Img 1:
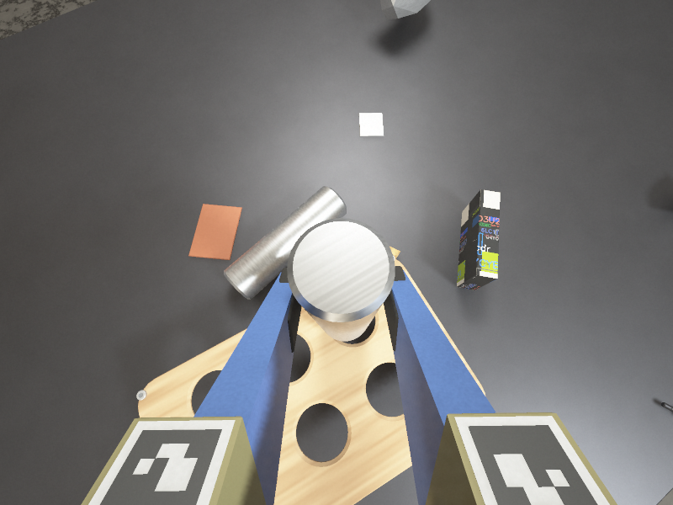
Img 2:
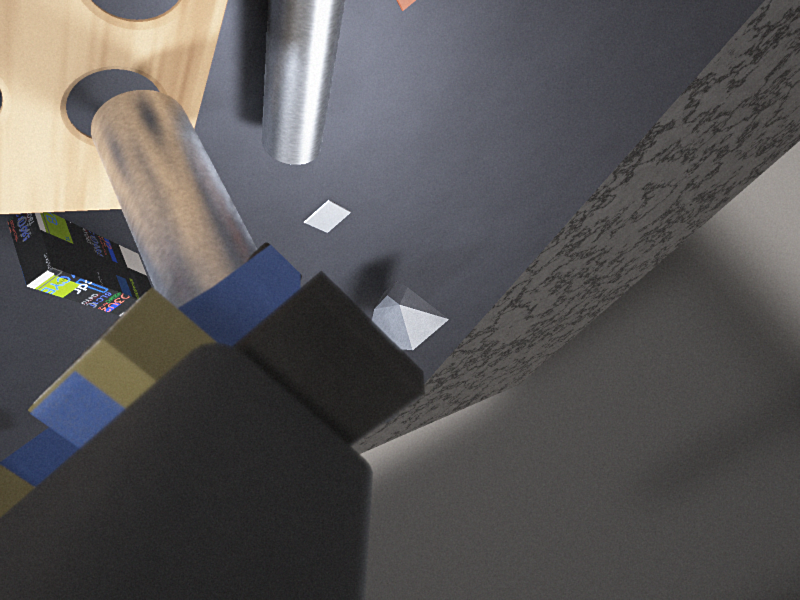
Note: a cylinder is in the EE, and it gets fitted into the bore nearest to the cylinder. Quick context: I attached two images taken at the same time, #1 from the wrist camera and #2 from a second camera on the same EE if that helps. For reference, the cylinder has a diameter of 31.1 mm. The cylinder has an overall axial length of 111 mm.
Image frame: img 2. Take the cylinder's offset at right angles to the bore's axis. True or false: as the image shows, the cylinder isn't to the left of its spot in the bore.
True
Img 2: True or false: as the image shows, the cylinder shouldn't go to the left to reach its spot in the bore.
False
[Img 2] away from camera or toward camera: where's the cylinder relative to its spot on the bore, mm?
toward camera, 2.2 mm
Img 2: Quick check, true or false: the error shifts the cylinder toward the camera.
True
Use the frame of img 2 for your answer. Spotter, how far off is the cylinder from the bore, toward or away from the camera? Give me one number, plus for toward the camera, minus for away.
+2.2 mm
